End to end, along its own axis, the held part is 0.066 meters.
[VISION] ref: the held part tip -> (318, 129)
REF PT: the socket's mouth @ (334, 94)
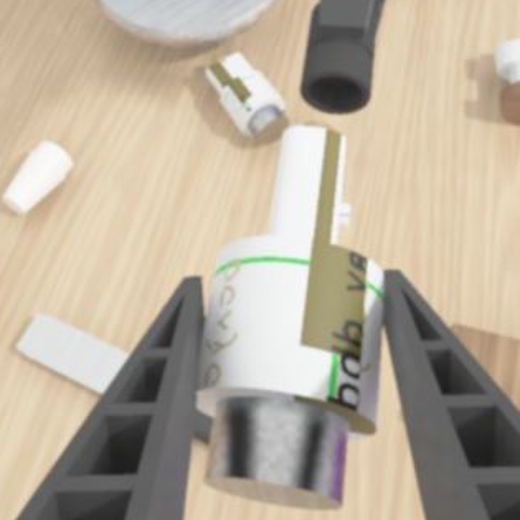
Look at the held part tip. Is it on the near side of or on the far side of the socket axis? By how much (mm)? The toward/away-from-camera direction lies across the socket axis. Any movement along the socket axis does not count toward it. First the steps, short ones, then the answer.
Tip at (318, 129), socket at (334, 94)
Gap along the axis ≈ 12.4 mm
Pushed straight in, it lands at (324, 81)
Its miss has a component of 11.8 px to the near side
Scale that way ≈ 2.94 px/mm
Offset = 11.8 / 2.94 = 4.0 mm
Final answer: Near side, 4.0 mm
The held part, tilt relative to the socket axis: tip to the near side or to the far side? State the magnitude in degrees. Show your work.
Tip at (318, 129)
50 mm back along its center line: (285, 386)
If it were straight, that would be at (284, 382)
The difference has a component of 4.2 px to the far side
At about 1.95 px/mm, that's 4.2 / 1.95 = 2.2 mm
Its tail end leans asin(2.2 / 50) = 3° that way, so its tip points to the near side
Final answer: Near side, 3°
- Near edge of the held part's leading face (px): (319, 120)
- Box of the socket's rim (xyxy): [307, 76, 363, 111]
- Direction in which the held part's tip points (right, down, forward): [0.16, -0.80, 0.58]
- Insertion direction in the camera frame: [0.17, -0.77, 0.61]
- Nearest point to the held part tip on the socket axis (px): (329, 142)
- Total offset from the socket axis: 4.8 mm
